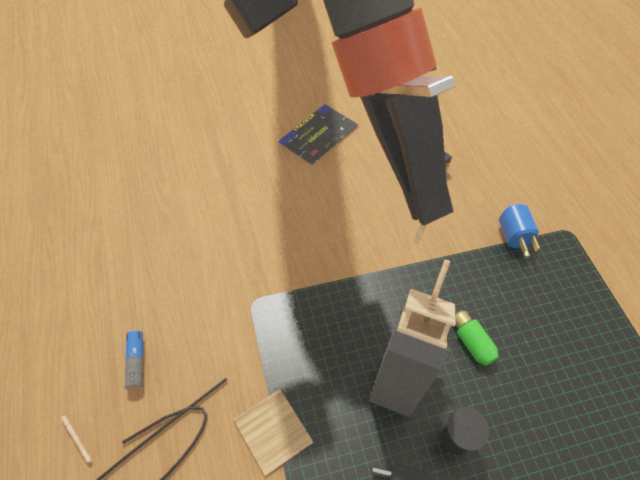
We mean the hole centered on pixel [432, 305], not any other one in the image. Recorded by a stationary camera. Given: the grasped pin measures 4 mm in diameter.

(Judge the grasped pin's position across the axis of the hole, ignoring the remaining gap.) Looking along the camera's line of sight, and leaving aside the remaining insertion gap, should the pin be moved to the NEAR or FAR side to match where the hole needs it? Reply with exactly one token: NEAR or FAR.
NEAR

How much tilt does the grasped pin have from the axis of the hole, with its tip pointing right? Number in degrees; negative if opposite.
-5

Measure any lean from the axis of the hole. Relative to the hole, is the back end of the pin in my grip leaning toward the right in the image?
Yes

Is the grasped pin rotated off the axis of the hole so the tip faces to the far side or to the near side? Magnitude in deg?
Can't tell exactly from this view: probably between 19° to the near side and 22° to the far side. I'd look again from closer, or from another side.

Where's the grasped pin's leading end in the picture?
[415, 243]

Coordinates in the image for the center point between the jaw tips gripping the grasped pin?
[432, 215]

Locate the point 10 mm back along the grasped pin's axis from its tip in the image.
[420, 231]

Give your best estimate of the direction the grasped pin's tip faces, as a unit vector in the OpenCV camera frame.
[-0.32, 0.88, 0.35]

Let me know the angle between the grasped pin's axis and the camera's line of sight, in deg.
73

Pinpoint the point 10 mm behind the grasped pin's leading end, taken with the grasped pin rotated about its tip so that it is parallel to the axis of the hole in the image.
[419, 230]

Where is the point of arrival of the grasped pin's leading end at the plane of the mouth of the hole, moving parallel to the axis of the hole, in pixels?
[401, 285]

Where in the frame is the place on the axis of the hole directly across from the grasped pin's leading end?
[448, 260]
